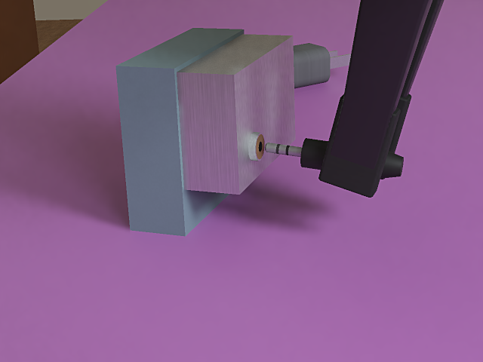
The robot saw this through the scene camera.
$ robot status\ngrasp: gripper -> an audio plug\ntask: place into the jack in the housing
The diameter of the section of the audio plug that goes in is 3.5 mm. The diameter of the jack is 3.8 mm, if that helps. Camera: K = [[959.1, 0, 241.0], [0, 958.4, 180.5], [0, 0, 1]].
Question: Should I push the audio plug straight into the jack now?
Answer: Not yet. Swing the audio plug's tail end 4.0° toward the top of the picture and 5.0° toward the viewer, pivoting on its tip. Then guide it straight in.
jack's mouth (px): [260, 146]
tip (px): [265, 147]
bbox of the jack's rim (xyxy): [258, 141, 262, 152]
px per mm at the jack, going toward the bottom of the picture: 2.8
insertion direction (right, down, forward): [-0.94, -0.08, 0.34]
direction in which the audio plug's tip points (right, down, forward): [-0.96, -0.15, 0.25]
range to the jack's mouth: 34.3 cm
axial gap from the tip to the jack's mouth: 2.1 mm
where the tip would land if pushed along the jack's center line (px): [260, 146]
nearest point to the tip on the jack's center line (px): [265, 147]
